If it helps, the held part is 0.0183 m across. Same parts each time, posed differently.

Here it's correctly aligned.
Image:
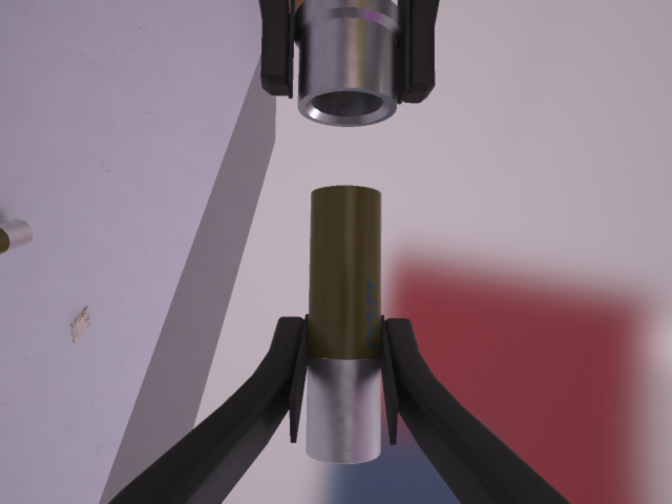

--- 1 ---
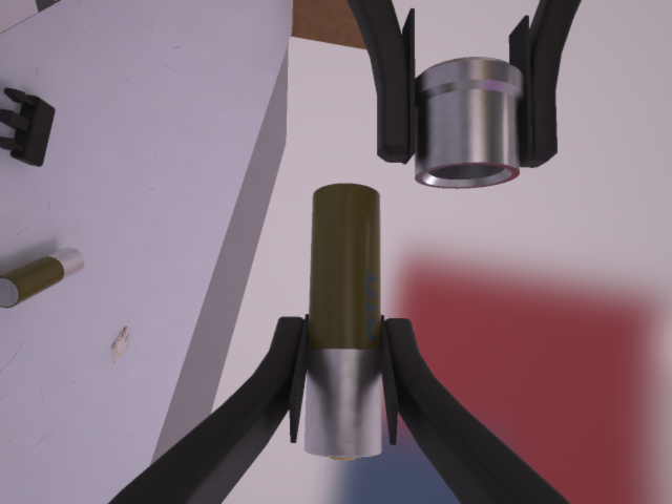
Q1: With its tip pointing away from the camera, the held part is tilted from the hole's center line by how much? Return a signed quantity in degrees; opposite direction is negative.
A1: 9

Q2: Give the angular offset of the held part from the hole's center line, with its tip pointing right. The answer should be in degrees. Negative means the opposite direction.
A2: -1

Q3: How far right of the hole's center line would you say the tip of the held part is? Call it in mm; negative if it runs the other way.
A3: -31

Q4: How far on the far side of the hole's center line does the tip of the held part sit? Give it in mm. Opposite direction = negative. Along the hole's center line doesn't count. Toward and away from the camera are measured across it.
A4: 3
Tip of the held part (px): (346, 195)

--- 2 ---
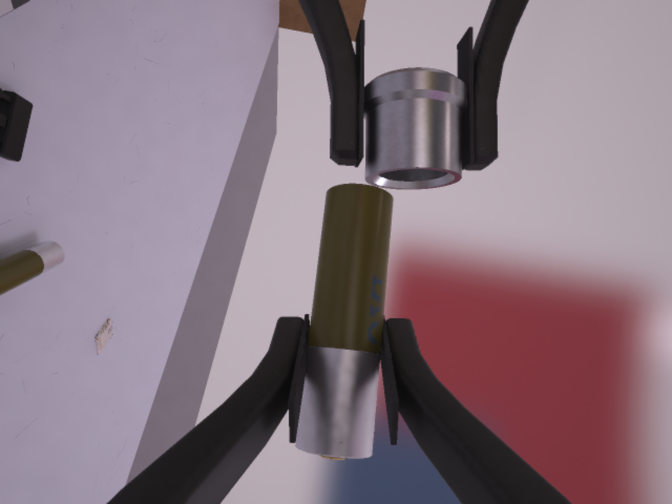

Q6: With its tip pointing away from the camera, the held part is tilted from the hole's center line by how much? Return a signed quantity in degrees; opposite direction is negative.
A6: 10

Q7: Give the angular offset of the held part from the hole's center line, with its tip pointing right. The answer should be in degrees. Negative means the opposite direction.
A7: 4

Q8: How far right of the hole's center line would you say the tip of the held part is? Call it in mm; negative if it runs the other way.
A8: -14

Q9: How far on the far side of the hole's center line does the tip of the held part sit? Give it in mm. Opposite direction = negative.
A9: -3
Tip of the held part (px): (359, 195)

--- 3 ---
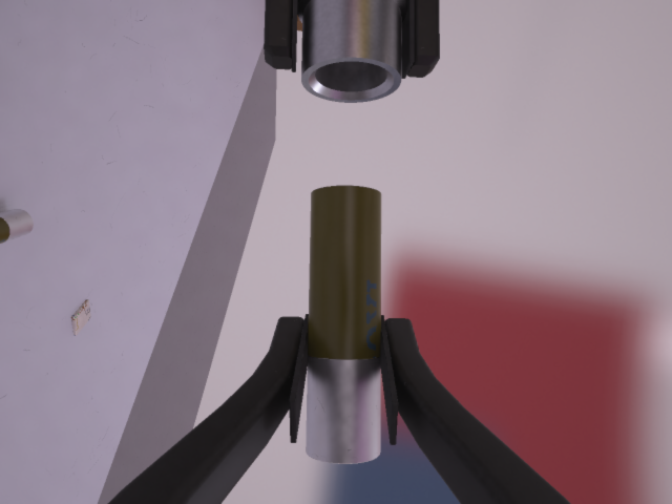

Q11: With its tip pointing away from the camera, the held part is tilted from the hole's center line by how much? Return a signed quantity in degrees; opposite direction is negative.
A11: 0

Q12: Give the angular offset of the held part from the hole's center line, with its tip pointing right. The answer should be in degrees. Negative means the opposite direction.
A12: 0

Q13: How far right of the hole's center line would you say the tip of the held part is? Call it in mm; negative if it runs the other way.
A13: -1

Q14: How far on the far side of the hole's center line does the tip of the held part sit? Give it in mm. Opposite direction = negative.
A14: 2
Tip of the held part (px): (346, 192)

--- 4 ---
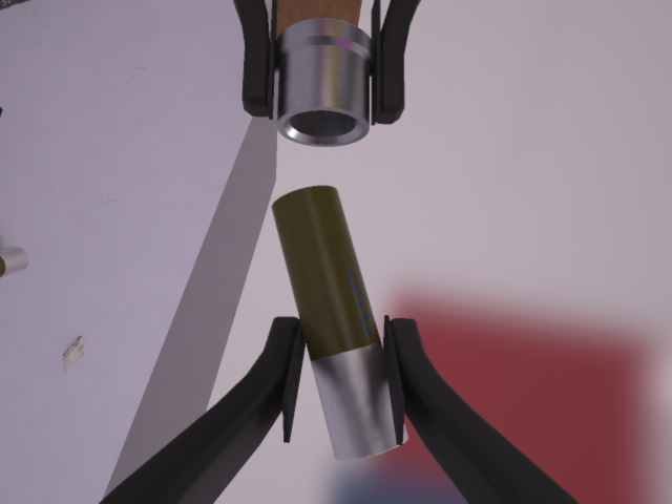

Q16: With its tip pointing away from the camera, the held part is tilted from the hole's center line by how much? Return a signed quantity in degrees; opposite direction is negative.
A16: 3

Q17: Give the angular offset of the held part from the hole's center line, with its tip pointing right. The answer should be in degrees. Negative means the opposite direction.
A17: -16

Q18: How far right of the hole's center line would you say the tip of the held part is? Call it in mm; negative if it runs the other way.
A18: -5

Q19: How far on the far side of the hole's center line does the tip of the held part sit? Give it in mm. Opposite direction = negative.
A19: -3
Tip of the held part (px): (304, 198)

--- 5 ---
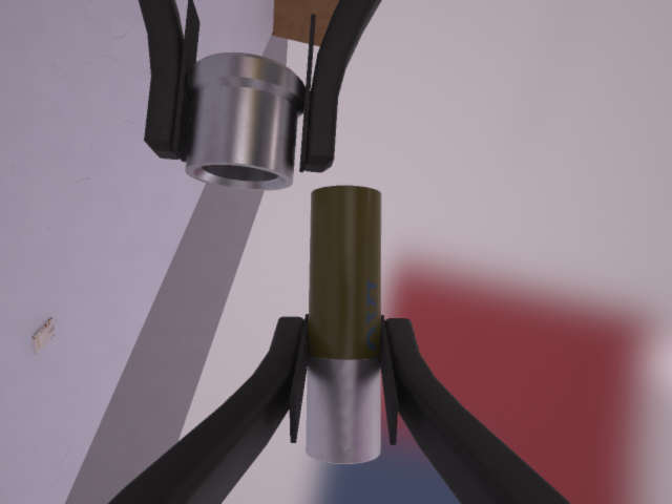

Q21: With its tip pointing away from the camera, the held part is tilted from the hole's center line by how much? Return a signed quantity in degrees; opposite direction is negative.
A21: 0

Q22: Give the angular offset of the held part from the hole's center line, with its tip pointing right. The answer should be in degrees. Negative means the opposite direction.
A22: -3

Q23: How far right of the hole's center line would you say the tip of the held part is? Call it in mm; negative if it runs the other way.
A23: 27

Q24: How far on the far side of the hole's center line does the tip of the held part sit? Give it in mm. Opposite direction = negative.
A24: 4
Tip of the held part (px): (346, 192)

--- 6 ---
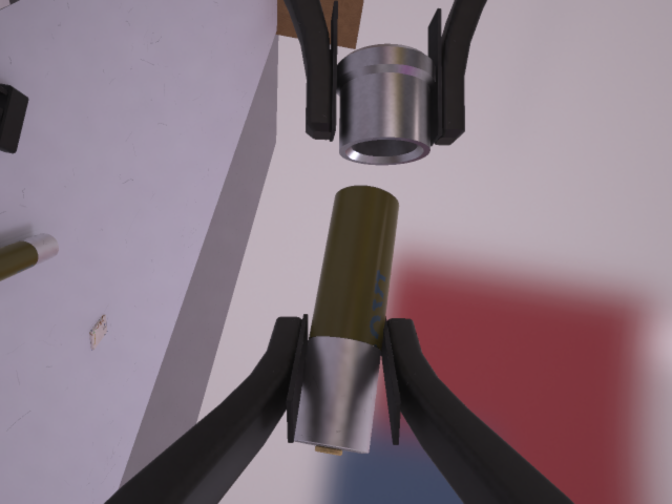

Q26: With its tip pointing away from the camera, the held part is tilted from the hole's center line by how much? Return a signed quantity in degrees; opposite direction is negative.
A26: 18

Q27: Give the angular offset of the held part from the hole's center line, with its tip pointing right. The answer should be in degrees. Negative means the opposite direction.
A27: 7

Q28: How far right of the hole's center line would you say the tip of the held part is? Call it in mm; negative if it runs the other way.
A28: -5

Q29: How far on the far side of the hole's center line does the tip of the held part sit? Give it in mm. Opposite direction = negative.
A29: -2
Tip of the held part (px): (366, 201)

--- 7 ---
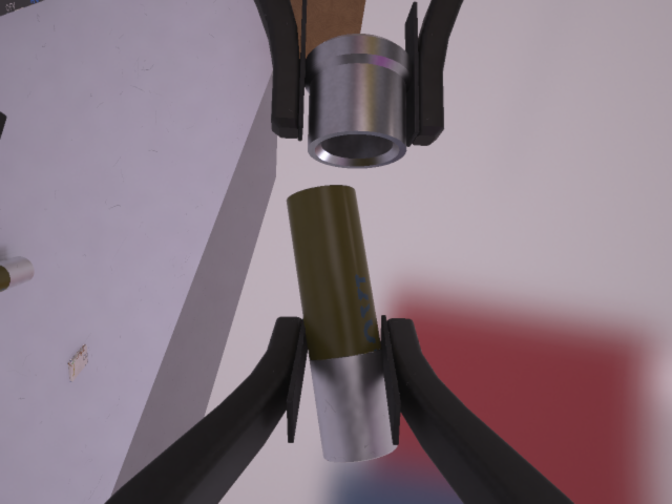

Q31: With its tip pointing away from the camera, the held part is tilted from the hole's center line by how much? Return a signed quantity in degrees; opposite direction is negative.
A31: -2

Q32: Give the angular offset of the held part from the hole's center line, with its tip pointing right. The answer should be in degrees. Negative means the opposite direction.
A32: -10

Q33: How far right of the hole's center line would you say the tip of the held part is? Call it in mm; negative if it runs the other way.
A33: -9

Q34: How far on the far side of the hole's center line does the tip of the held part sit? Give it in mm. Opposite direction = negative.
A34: 1
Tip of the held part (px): (320, 194)
